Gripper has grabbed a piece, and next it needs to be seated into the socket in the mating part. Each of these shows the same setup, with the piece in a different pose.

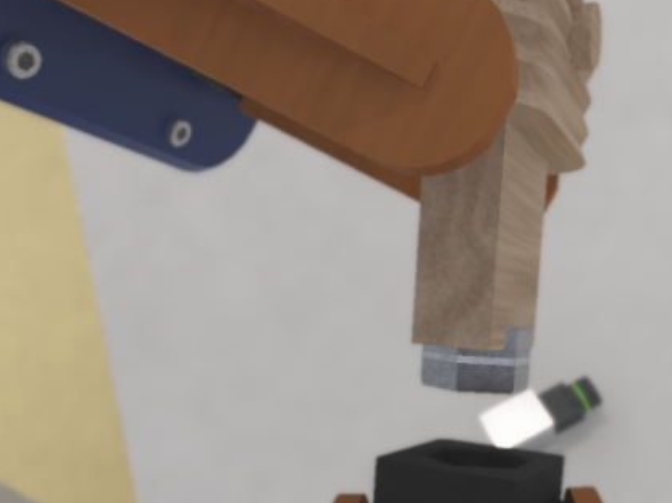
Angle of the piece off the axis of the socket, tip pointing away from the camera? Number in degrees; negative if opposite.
1

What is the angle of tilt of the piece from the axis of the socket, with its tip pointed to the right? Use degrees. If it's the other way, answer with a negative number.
1

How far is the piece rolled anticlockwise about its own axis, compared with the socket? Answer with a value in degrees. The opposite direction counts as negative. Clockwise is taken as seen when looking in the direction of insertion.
2

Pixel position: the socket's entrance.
(476, 456)

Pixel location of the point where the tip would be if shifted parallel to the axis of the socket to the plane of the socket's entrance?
(468, 461)

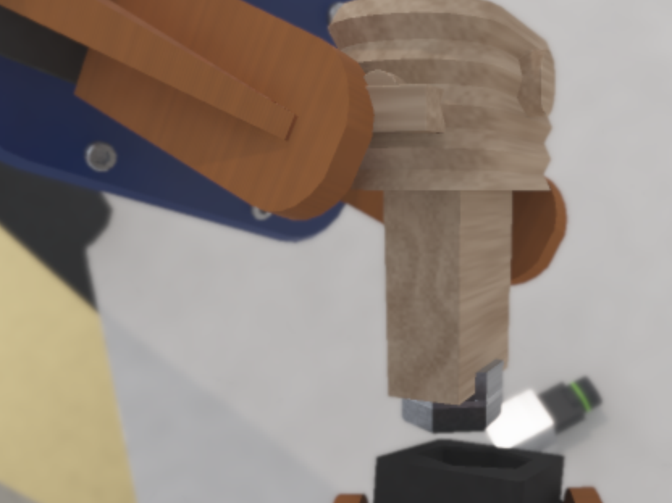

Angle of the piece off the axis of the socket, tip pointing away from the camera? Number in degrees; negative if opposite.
11

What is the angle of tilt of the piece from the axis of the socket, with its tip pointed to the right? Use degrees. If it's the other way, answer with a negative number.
4

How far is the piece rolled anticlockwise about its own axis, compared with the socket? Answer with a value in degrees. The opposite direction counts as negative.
2

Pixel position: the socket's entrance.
(476, 456)

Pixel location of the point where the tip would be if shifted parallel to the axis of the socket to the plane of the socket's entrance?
(450, 450)

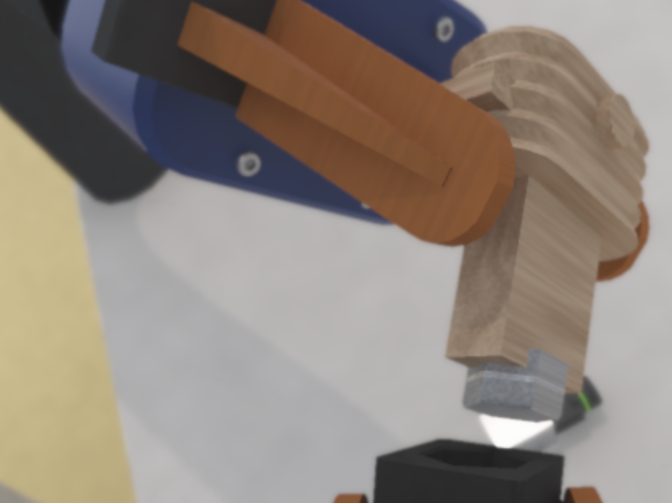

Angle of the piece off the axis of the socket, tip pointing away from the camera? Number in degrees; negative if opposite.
-16

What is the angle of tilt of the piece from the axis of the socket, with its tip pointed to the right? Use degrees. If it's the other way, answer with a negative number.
-4

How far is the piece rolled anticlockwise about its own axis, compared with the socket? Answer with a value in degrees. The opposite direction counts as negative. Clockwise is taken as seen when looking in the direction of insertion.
-20

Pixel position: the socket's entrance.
(476, 456)

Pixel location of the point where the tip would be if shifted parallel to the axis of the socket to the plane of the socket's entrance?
(506, 453)

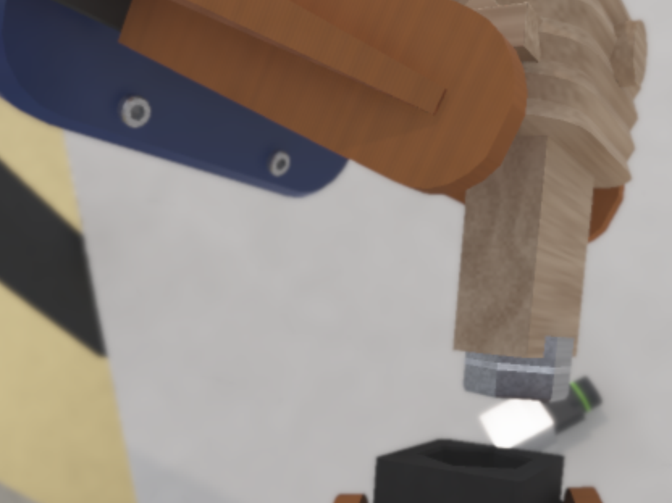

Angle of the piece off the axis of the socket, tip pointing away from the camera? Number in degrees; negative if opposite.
0

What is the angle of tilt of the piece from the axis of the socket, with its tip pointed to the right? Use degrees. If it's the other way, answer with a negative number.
0

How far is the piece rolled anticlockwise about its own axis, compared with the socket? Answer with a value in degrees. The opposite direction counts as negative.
-3

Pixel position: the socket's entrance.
(476, 456)

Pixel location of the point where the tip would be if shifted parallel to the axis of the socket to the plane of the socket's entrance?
(509, 461)

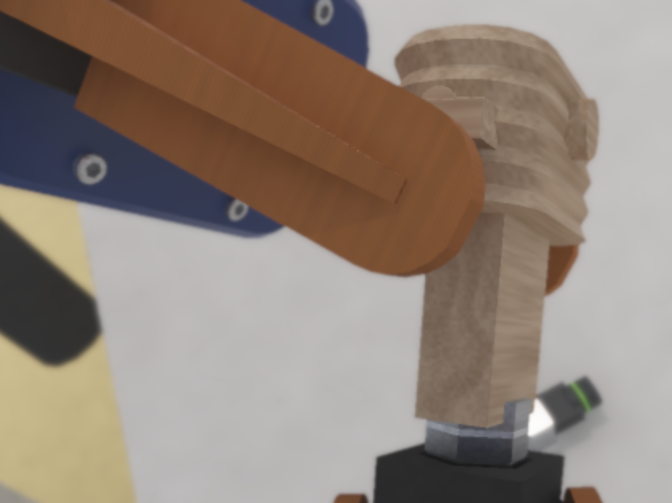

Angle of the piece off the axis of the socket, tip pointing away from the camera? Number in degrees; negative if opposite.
0

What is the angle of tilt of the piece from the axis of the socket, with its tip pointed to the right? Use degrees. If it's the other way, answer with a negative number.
0

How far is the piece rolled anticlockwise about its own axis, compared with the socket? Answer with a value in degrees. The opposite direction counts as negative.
0

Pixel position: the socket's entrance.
(476, 456)

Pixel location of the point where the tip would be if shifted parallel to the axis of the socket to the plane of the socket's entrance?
(476, 456)

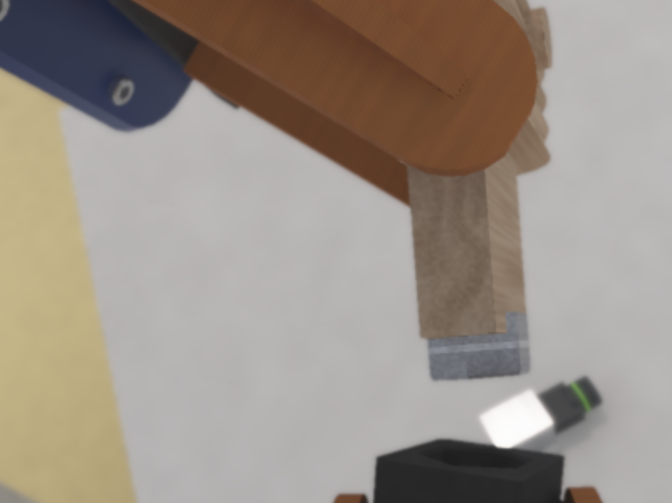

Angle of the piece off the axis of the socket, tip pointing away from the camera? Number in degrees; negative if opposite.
-2

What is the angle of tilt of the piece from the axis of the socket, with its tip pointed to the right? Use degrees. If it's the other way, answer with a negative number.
9

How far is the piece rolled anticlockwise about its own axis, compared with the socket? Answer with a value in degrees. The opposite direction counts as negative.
6

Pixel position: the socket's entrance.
(476, 456)

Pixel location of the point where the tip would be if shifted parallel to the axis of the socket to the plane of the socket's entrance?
(475, 456)

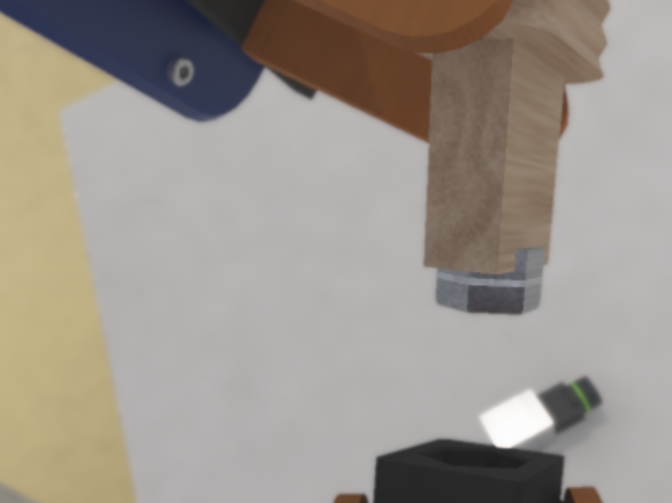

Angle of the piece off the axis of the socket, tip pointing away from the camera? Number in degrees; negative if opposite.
10

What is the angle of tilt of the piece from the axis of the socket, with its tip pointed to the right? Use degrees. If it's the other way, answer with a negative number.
1

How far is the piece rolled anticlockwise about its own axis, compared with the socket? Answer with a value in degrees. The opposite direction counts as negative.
-1

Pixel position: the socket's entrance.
(476, 456)

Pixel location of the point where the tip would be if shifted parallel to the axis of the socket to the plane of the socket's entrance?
(475, 456)

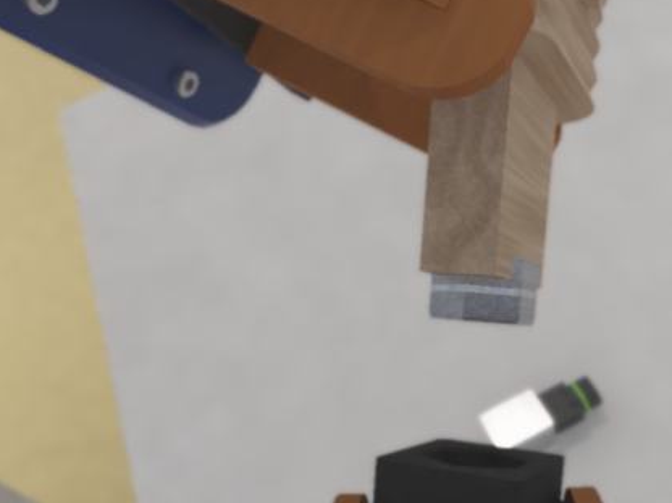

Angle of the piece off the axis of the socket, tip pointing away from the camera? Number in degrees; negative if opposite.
0

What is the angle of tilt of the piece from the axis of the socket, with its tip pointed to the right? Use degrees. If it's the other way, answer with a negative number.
0

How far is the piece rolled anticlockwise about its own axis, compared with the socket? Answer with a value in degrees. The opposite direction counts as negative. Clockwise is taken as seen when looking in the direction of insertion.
0

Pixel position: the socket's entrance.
(476, 456)

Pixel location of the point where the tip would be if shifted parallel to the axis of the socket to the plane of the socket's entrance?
(470, 458)
